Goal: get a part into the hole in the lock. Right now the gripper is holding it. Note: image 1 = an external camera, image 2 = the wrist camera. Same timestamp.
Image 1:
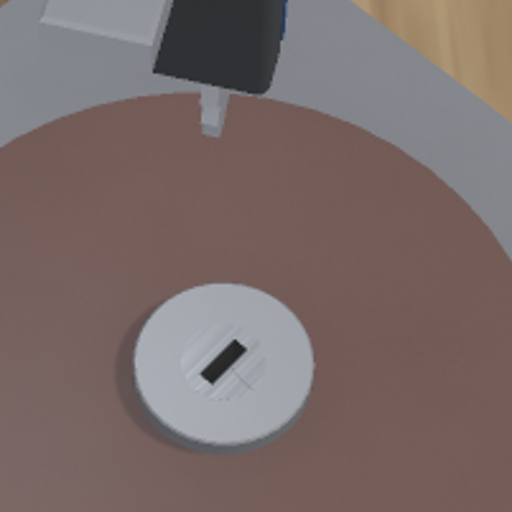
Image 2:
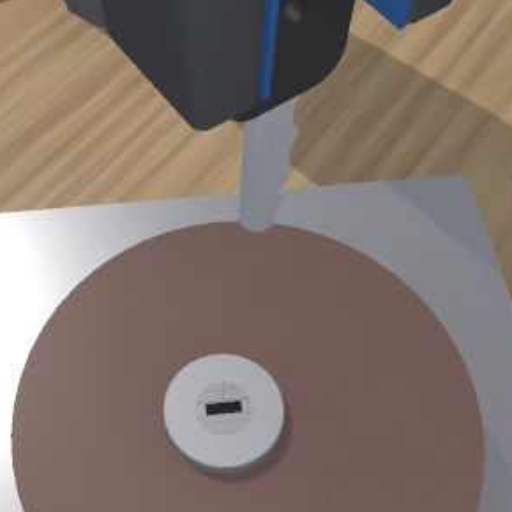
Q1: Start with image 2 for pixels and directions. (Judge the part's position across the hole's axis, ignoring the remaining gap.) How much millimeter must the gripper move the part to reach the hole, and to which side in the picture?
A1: 4.4 mm to the left
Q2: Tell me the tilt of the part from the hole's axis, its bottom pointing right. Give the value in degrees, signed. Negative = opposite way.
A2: 0
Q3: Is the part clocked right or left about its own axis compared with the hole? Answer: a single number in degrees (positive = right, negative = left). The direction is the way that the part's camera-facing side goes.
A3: 28
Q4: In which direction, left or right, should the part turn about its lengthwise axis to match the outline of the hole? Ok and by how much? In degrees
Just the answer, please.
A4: 28° left
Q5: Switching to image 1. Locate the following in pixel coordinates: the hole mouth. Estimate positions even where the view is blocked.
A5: (223,361)
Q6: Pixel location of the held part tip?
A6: (213,128)
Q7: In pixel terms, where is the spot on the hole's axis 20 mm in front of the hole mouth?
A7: (226,308)
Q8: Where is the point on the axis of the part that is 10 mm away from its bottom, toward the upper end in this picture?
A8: (214,92)
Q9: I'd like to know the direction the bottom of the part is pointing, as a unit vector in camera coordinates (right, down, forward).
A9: [0.02, 0.37, 0.93]
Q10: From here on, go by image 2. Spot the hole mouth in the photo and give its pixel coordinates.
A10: (223,408)
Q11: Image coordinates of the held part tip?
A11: (262,223)
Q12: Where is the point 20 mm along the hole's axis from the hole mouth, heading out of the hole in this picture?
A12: (225,375)
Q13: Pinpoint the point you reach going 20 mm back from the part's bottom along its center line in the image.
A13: (271,144)
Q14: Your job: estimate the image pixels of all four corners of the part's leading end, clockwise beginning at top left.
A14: (251,221), (263,214), (272,224), (260,232)
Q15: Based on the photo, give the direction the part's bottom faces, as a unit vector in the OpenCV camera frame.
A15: [0.01, 0.53, 0.85]
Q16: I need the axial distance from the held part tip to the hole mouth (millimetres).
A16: 82.4
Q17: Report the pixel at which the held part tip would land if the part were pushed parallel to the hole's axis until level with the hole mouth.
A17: (240,409)
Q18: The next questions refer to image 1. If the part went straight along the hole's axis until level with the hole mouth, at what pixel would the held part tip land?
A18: (202,375)
